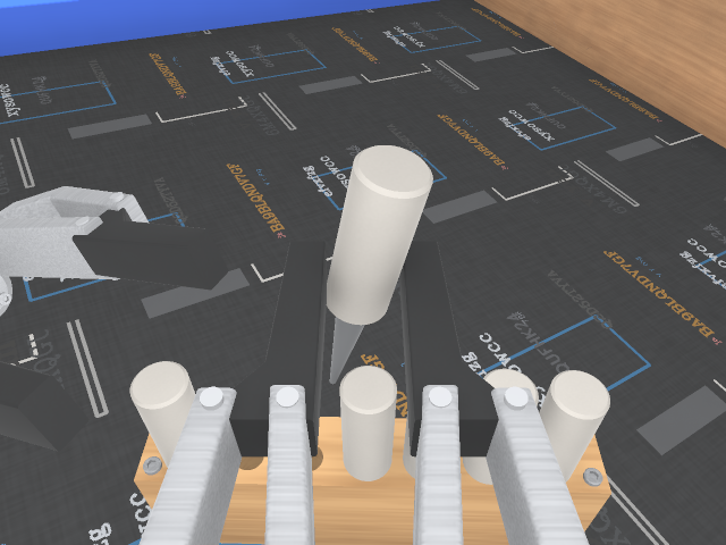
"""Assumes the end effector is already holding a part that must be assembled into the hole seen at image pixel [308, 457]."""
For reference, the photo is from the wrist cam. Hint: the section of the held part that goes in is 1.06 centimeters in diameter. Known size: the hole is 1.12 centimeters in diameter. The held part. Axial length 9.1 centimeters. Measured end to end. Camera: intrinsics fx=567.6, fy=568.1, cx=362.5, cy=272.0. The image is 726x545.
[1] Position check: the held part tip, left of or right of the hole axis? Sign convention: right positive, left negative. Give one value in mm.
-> +11.3
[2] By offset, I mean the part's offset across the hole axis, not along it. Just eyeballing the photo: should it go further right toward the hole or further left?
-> It should go further left.
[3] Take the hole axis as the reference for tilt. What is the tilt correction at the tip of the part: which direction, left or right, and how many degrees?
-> Right, 10°
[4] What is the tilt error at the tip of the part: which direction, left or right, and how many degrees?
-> Left, 10°
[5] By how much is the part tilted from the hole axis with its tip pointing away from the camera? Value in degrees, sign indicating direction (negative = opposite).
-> +5
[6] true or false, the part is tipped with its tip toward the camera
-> false
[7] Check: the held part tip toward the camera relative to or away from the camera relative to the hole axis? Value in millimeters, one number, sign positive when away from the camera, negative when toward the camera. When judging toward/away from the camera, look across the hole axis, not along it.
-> +6.3
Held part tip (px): x=332, y=381
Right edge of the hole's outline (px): x=323, y=455
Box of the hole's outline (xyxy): [293, 444, 323, 471]
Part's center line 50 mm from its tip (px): x=360, y=286
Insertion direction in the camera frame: [0.00, 0.71, 0.70]
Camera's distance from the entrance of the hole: 22.4 cm
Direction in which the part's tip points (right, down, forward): [-0.19, 0.66, 0.73]
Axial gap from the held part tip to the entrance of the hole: 38.2 mm
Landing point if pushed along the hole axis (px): x=336, y=438
